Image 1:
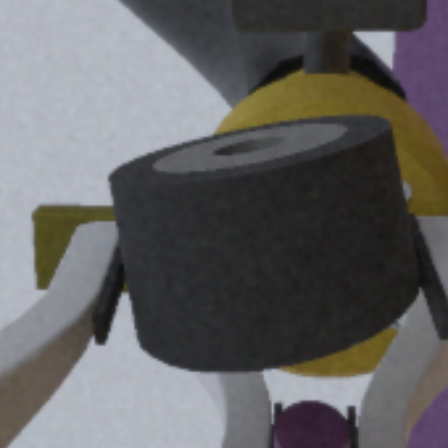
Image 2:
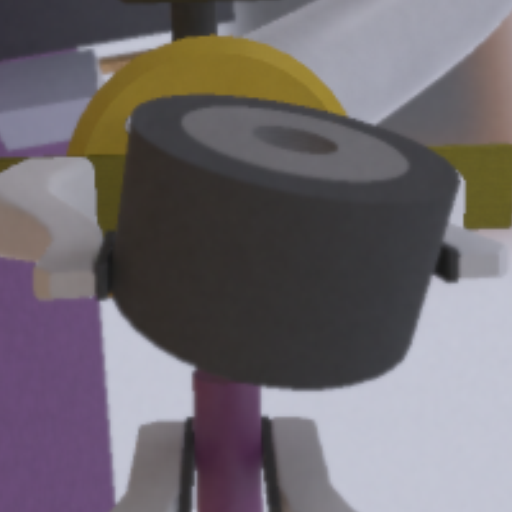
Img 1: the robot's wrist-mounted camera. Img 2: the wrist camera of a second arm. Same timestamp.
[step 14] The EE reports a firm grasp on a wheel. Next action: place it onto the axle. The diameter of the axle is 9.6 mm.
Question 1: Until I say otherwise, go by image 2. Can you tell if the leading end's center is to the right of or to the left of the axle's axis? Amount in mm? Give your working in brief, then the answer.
Leading end at [260, 302], axle at [226, 372]
Gap along the axis ≈ 11.8 mm
Pushed straight on, it lands at [262, 392]
Its miss has a component of 35.4 px right
Scale that way ≈ 7.42 px/mm
Offset = 35.4 / 7.42 = 4.8 mm
Answer: Right, 4.8 mm
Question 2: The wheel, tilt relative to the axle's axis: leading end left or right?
Left
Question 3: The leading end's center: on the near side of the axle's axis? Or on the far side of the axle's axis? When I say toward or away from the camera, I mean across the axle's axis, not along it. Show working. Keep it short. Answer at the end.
Image 2: leading end at [260, 302], axle at [226, 372]
Image 1: leading end at [279, 305], axle at [311, 429]
Let g be the gap along the axis, d the offset away from image 2's camera, and s the offset to the right in image 2
s ≈ 4.8 mm
In image 2 it looks 8.5 mm out along the axis: 0.95 g + 0.31 d - 0.01 s = 8.5
In image 1 it looks 14.4 mm out along the axis: 0.71 g - 0.7 d + 0.04 s = 14.4
Solving: g = 11.7 mm, d = -8.4 mm
Answer: Near side
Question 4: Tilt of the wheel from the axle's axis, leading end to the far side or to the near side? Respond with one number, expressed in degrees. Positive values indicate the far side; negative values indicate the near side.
15
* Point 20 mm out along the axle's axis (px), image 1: [311, 293]
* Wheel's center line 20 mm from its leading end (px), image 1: [252, 158]
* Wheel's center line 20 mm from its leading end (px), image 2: [291, 153]
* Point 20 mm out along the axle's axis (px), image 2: [222, 230]
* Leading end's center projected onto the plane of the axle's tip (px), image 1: [280, 378]
